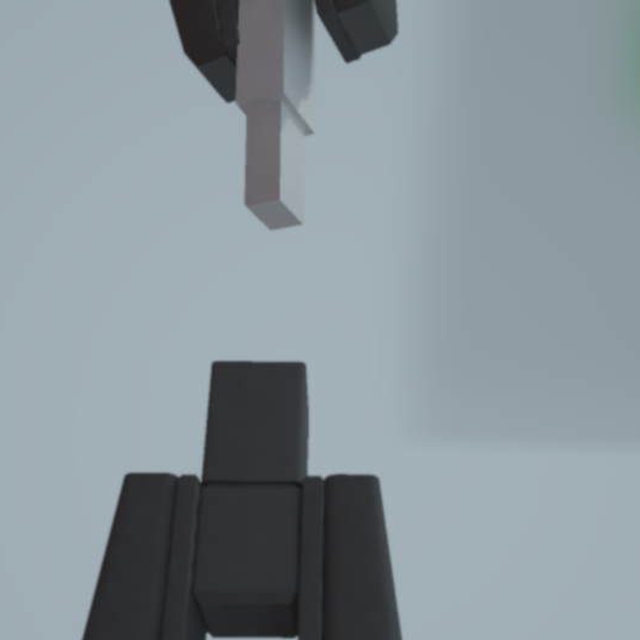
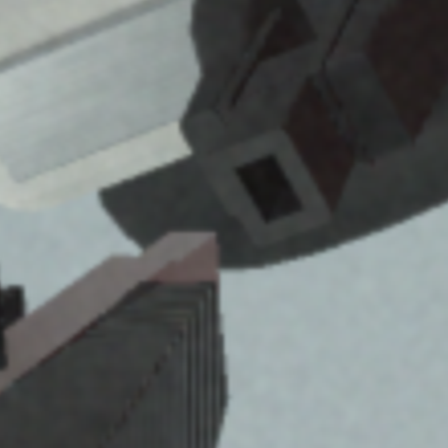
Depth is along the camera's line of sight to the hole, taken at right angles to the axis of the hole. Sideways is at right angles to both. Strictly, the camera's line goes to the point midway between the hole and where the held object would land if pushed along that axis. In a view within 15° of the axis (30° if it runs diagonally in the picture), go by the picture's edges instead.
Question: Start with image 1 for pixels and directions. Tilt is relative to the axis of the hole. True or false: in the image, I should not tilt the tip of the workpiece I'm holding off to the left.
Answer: False
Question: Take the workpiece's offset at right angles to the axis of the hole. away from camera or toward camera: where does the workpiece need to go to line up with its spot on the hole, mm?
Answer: away from camera, 3.5 mm
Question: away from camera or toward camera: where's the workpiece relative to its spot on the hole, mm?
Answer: toward camera, 3.5 mm
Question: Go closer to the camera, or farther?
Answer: Farther.
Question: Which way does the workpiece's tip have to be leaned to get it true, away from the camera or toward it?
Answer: Toward
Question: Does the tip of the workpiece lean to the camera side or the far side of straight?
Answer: It leans to the far side, by 14°.
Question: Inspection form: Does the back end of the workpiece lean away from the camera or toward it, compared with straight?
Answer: The back end leans 14° toward the camera.
